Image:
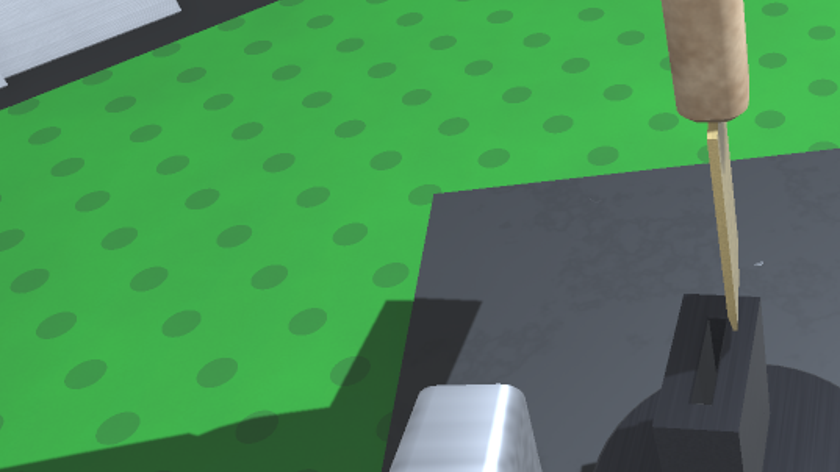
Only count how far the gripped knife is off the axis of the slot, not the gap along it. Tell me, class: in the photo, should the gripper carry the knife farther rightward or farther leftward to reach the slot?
It should carry it farther leftward.
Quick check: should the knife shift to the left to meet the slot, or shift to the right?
It should shift to the left.
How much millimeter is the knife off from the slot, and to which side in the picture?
7 mm to the right
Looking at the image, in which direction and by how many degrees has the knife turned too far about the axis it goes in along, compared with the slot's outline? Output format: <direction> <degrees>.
counterclockwise 6.7
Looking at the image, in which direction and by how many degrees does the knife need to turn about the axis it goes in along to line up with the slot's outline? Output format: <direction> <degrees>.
clockwise 6.7
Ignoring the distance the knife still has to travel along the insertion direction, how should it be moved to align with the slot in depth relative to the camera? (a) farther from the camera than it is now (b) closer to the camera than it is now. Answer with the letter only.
b
